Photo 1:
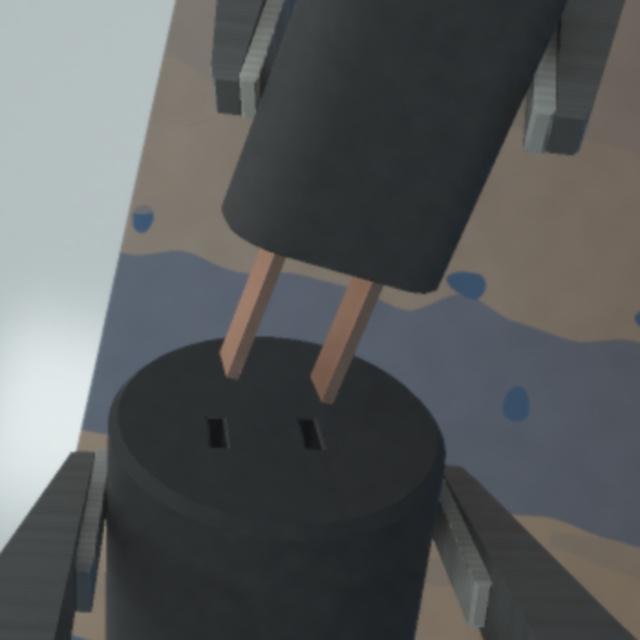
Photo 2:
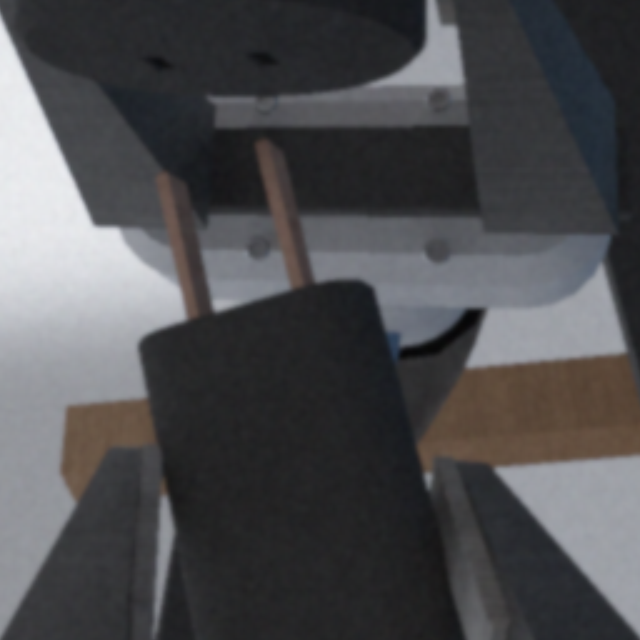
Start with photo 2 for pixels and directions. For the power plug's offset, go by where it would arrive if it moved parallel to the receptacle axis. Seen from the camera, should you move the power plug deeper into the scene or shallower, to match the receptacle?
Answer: Shallower

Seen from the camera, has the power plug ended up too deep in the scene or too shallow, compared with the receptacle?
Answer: Too deep

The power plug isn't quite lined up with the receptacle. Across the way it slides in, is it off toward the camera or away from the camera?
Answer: away

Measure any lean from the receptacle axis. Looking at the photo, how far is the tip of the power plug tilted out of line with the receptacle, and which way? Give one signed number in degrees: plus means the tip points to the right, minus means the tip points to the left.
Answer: -15°

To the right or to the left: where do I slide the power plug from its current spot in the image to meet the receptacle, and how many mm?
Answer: To the left, 1.3 mm

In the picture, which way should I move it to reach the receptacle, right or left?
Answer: left

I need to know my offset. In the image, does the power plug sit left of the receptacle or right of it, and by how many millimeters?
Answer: Right of it, 1.3 mm

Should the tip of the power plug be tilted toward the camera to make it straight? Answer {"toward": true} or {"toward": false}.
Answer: {"toward": true}

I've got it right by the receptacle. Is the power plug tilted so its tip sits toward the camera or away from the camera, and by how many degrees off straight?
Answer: Tip away from the camera, 8°
